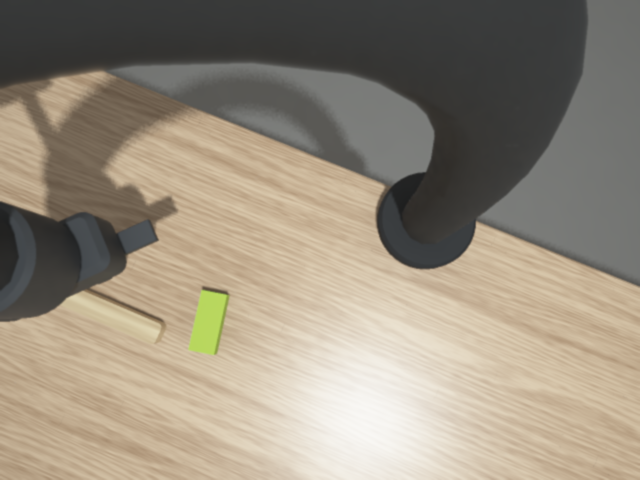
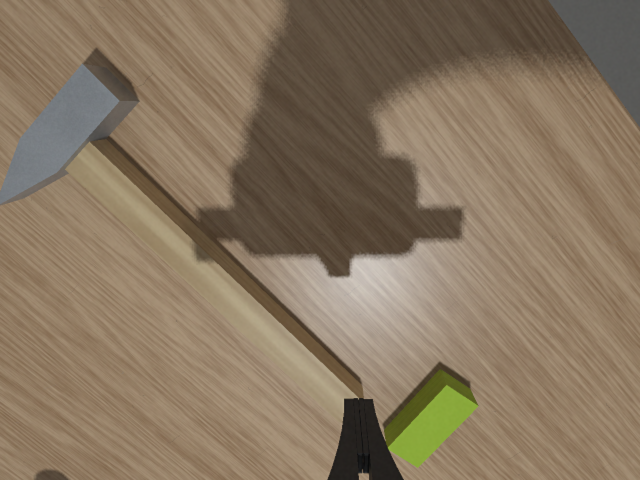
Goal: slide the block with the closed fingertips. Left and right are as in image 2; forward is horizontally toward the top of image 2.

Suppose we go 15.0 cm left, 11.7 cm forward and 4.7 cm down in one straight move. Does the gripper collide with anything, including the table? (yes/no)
no
